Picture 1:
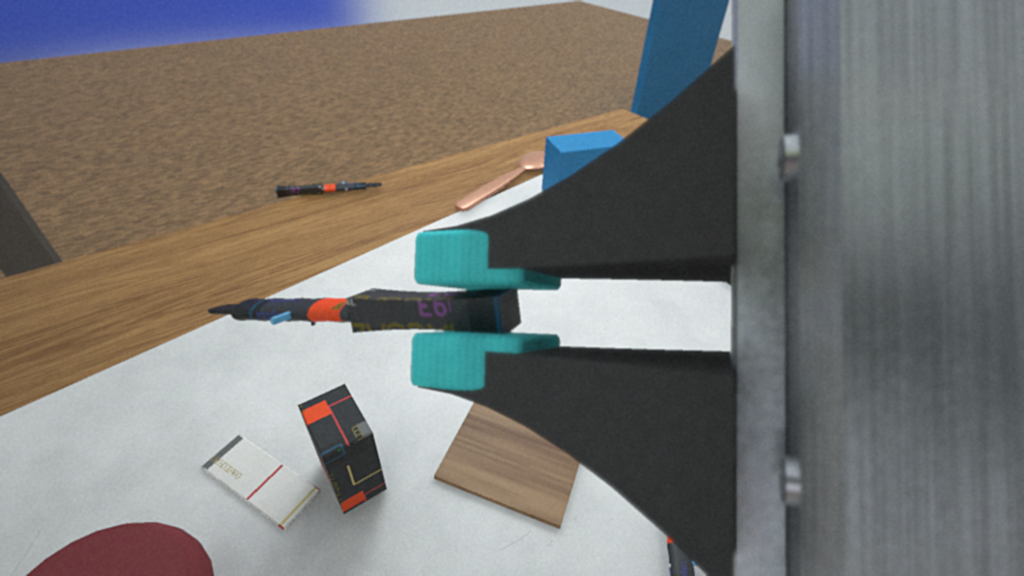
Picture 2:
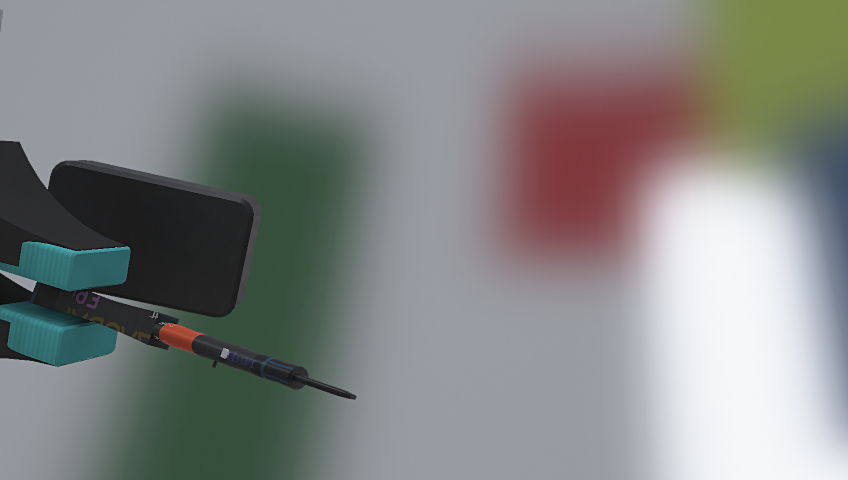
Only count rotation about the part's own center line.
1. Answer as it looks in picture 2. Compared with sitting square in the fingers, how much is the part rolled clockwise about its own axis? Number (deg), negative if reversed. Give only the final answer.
18

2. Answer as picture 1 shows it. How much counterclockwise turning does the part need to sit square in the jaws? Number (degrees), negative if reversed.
-18

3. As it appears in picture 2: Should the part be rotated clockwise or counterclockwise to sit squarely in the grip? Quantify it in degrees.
Counterclockwise, 18°

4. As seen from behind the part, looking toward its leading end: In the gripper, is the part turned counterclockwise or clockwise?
Counterclockwise
